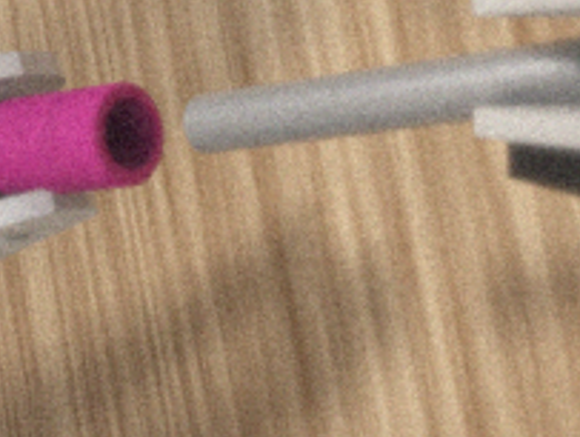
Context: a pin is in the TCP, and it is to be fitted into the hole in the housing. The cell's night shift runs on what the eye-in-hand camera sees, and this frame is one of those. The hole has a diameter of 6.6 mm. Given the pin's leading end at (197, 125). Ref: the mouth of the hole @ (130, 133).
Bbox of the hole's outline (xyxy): [103, 97, 156, 170]
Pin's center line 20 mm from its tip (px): (396, 97)
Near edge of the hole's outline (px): (104, 137)
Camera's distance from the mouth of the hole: 13.1 cm
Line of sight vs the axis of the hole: 46 degrees
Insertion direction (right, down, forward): [-0.82, 0.14, 0.55]
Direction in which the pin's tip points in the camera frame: [-0.82, 0.15, 0.55]
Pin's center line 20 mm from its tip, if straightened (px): (396, 100)
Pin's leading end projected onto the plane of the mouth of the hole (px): (103, 136)
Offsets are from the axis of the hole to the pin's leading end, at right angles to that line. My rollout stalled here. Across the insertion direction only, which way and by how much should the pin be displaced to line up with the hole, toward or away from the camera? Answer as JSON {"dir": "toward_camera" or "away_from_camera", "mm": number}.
{"dir": "away_from_camera", "mm": 3.4}
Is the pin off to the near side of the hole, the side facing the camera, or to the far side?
near
